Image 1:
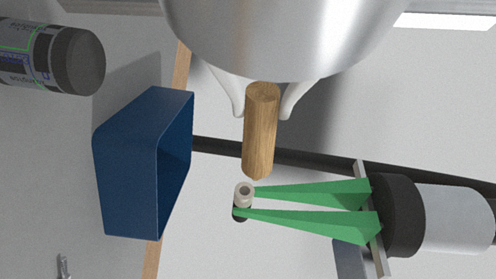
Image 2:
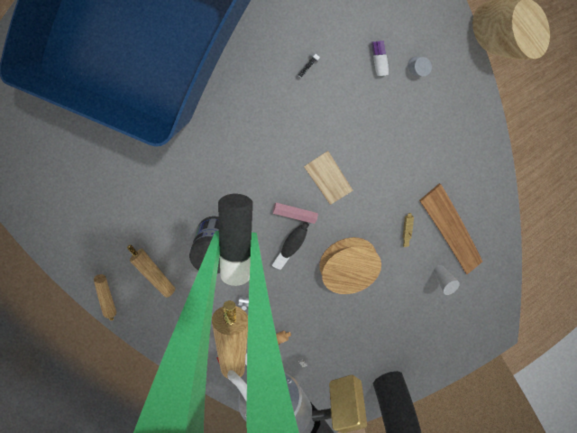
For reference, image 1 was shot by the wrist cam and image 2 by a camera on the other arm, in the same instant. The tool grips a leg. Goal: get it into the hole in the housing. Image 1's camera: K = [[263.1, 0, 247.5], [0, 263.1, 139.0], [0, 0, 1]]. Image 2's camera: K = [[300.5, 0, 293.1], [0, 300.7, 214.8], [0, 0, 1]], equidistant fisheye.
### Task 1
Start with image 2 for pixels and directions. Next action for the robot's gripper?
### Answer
Swing the leg's back end 4 deg nearer to the camera, pivoting on its tip. Move the leg 3.9 mm to the right and 7.0 mm further from the camera. Then guide it straight in.
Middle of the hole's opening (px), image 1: (244,190)
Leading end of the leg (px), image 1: (255,177)
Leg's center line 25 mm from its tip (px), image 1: (257,158)
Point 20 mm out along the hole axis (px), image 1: (246,178)
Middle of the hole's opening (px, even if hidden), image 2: (235,275)
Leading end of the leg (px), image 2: (229,305)
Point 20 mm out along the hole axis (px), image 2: (235,299)
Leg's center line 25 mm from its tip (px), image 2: (230,328)
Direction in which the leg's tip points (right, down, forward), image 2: [0.13, -0.82, -0.55]
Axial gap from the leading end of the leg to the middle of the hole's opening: 17.9 mm
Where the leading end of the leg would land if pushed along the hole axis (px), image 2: (228,283)
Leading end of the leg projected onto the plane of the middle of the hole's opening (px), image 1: (253,188)
